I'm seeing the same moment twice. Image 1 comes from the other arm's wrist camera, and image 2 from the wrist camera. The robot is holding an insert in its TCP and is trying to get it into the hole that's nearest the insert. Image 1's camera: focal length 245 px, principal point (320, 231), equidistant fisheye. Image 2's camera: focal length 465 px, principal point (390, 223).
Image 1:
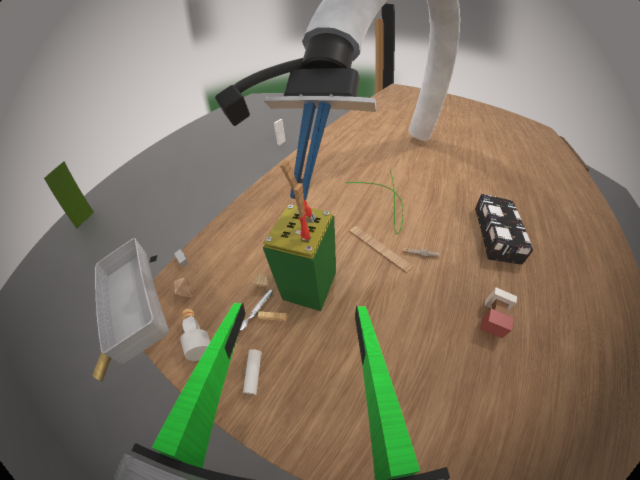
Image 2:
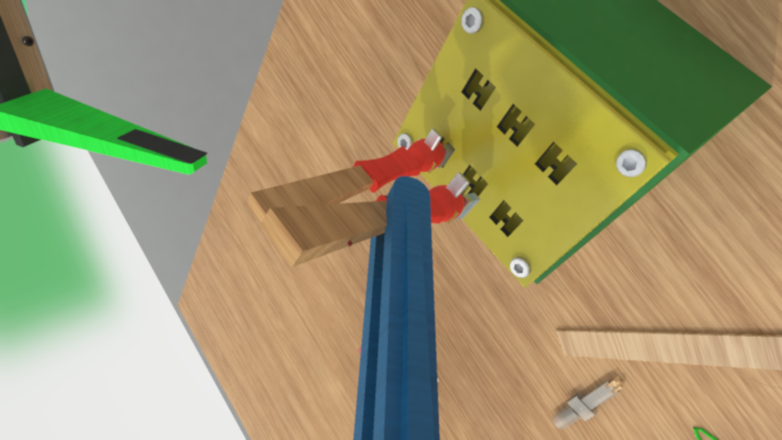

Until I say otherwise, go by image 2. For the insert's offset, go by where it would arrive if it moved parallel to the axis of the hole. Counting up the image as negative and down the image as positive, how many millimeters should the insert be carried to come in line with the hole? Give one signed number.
-3.4 mm
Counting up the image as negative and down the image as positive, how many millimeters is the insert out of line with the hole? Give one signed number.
+3.4 mm
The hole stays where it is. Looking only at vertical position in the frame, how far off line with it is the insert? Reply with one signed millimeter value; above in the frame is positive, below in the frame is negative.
-3.4 mm
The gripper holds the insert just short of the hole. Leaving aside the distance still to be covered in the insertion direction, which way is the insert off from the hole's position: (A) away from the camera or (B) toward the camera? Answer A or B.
B
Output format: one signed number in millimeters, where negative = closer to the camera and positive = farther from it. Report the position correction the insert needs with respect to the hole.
2.0
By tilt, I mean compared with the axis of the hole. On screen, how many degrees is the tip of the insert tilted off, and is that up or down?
7°, down
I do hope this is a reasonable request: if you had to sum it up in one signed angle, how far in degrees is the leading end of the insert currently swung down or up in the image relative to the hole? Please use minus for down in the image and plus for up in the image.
-7°
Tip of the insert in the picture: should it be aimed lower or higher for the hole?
higher
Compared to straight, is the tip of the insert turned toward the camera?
No
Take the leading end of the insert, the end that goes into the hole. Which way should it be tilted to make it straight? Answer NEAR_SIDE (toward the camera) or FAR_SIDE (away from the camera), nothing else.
NEAR_SIDE
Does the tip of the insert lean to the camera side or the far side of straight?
It leans to the far side, by 15°.
